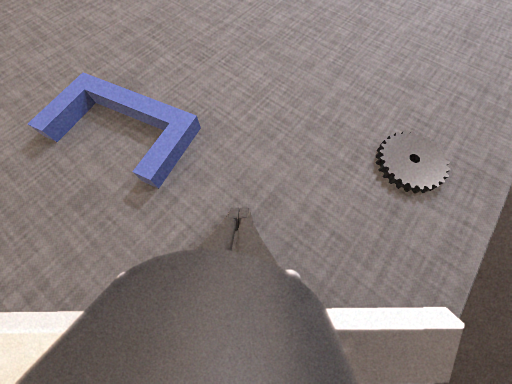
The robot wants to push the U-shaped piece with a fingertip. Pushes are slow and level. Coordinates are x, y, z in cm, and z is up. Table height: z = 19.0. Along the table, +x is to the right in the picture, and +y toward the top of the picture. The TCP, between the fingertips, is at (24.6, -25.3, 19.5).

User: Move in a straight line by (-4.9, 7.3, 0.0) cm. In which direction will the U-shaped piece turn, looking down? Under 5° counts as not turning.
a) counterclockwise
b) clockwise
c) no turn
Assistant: a

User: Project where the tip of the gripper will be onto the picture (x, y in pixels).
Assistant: (179, 123)

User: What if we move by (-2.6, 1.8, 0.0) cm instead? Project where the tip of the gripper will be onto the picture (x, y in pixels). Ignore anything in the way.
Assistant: (202, 188)
